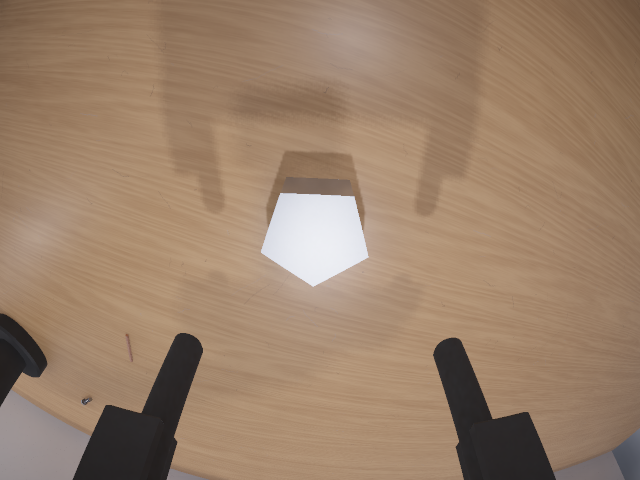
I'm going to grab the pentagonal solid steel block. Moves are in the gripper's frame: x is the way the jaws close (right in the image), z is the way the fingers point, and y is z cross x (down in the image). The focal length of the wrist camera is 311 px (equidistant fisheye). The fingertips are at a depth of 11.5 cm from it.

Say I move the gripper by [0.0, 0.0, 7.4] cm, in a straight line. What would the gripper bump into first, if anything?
The table

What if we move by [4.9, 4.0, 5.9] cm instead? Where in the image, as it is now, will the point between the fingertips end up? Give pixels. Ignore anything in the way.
[396, 322]

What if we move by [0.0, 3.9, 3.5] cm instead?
[318, 351]

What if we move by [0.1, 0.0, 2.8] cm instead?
[321, 307]

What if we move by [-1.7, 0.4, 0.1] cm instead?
[276, 357]
